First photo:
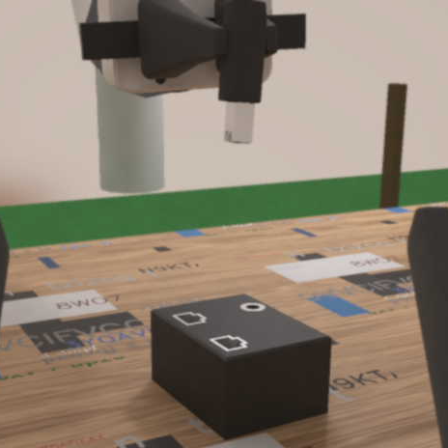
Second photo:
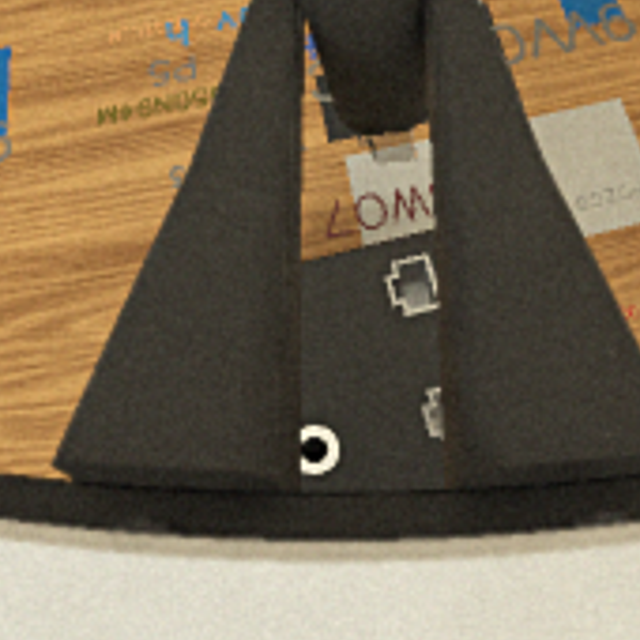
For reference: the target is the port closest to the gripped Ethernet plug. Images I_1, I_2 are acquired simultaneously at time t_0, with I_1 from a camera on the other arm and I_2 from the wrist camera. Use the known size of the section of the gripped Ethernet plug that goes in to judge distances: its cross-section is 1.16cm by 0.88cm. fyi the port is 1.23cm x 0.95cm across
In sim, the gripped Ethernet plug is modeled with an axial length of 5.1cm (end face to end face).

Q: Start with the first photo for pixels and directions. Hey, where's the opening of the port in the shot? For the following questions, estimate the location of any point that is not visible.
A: [228, 343]

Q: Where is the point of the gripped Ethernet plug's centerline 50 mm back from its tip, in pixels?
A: [246, 4]

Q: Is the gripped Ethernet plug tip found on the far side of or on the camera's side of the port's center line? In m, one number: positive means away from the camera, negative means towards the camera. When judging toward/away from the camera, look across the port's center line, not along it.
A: 0.004

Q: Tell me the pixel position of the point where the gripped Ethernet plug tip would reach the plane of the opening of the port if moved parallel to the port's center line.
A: [233, 339]

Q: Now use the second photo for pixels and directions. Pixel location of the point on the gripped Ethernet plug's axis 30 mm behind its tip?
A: [370, 27]

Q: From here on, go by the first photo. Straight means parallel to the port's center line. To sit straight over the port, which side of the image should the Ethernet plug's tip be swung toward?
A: Right

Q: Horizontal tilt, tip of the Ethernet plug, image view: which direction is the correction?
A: Right

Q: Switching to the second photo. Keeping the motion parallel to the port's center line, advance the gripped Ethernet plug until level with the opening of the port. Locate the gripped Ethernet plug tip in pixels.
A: [403, 297]

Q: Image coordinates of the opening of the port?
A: [416, 284]

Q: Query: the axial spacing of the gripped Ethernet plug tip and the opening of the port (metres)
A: 0.081 m

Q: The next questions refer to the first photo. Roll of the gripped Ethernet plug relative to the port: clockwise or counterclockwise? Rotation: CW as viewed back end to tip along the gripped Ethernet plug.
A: clockwise

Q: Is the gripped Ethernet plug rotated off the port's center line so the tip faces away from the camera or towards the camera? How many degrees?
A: towards, 4 degrees

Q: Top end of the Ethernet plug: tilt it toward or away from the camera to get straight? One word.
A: toward

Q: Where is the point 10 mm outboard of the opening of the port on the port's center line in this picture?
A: [228, 320]

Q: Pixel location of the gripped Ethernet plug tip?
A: [236, 142]

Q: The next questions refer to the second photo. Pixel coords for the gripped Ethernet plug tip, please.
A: [393, 131]

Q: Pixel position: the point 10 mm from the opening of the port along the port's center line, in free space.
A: [416, 269]

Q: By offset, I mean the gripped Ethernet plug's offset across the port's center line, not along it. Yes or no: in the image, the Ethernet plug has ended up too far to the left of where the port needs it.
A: Yes
